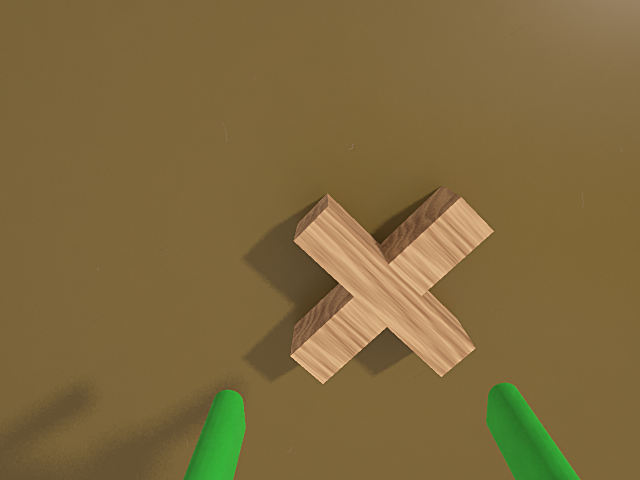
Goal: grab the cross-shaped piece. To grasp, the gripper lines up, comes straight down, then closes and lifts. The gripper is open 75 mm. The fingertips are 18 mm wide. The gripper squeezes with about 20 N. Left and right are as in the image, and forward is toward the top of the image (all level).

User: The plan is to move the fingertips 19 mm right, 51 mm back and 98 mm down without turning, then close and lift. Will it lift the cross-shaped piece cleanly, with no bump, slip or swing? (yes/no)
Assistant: no
